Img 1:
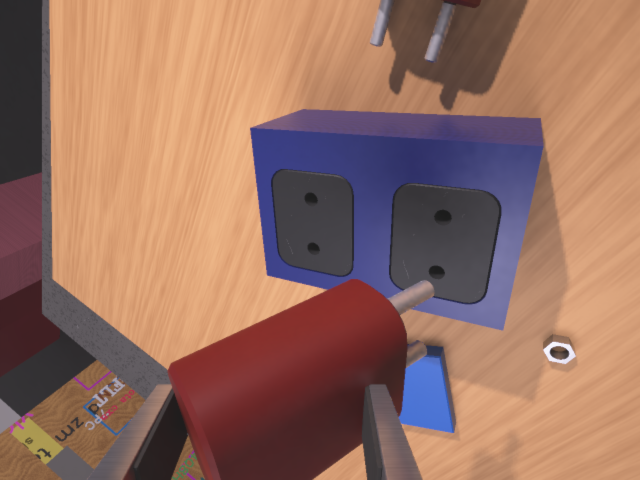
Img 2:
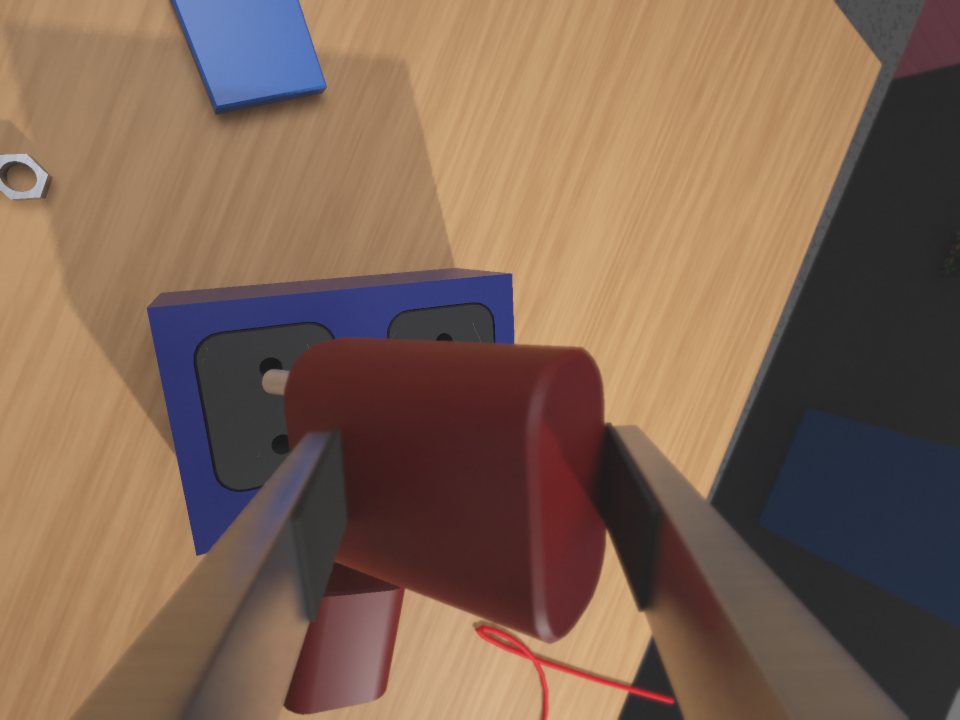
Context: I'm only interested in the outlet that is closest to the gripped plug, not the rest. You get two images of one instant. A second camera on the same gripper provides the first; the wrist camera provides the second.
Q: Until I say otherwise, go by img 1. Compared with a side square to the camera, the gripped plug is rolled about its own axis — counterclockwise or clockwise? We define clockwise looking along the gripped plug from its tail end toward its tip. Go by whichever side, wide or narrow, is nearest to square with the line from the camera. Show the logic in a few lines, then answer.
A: Across its tip, its midline runs from (418, 314) to (431, 323)
Square to the camera, that would run from (420, 311) to (429, 326)
So it's rolled about 36° counterclockwise
Final answer: counterclockwise
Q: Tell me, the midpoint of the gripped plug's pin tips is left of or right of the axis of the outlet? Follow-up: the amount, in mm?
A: 3.4 mm right
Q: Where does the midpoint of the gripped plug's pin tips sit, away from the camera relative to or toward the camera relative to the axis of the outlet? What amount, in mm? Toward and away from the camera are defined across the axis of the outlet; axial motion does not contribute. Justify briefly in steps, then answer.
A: Img 1: tip at (425, 318), outlet at (439, 245)
Img 2: tip at (278, 432), outlet at (276, 406)
Let g be the gap along the axis, d the offset away from img 1's camera, and s the offset to the right in img 1
s ≈ 3.4 mm
In img 1 it looks 18.0 mm out along the axis: 0.47 g + 0.88 d - 0.03 s = 18.0
In img 2 it looks 4.4 mm out along the axis: 0.29 g - 0.86 d - 0.41 s = 4.4
Solving: g = 31.3 mm, d = 3.8 mm
Final answer: 3.8 mm away
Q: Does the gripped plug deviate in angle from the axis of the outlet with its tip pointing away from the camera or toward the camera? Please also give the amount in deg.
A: 9° toward
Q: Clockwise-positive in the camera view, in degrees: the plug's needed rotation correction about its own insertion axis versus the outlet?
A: -2°
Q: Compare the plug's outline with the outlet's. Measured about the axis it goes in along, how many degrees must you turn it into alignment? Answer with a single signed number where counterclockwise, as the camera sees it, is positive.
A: +2 degrees
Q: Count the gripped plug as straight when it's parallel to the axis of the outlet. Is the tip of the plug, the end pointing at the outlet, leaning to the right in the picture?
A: Yes
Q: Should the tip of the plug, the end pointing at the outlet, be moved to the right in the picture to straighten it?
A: No
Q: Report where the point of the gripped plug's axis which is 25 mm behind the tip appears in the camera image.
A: (345, 366)
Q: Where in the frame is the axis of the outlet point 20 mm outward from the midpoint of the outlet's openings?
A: (425, 278)
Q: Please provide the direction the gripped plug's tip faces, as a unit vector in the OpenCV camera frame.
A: [0.82, -0.32, 0.48]
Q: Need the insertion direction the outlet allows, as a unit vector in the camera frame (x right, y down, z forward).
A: [0.43, -0.43, 0.80]
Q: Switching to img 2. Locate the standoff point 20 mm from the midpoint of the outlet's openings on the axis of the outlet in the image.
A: (288, 433)
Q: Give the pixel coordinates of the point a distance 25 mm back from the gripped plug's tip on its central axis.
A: (379, 453)
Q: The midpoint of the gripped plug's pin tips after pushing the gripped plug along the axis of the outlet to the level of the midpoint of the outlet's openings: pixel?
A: (262, 390)
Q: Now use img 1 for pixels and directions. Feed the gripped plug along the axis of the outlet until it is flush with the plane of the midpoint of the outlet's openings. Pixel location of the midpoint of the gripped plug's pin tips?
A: (446, 260)
